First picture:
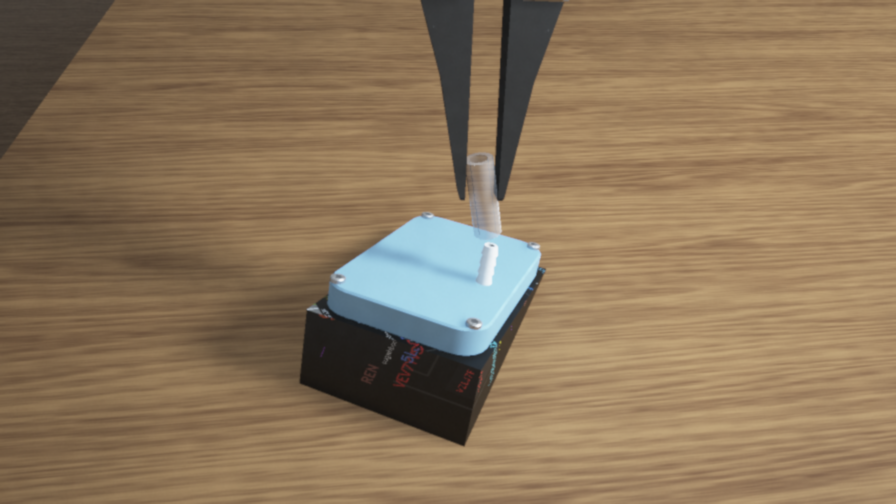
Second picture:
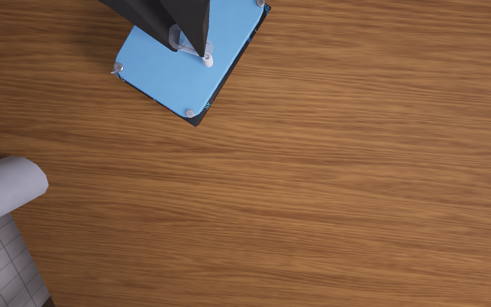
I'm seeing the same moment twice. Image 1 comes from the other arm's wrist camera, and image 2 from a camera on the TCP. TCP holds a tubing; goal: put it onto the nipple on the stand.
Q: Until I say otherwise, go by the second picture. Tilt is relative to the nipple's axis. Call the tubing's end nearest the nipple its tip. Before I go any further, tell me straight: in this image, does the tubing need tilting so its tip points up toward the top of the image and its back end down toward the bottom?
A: No

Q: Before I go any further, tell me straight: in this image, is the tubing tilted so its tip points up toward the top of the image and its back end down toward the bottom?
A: Yes

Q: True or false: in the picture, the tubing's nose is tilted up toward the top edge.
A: True

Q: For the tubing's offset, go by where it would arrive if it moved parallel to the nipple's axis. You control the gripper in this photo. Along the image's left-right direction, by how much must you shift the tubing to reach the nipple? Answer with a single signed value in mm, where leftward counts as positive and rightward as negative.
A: -1 mm

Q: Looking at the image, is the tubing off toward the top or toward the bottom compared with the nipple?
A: It's off toward the top of the image.

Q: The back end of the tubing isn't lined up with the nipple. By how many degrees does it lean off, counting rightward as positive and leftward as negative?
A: -18.8°

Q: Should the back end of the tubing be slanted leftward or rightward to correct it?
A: It should be slanted rightward.
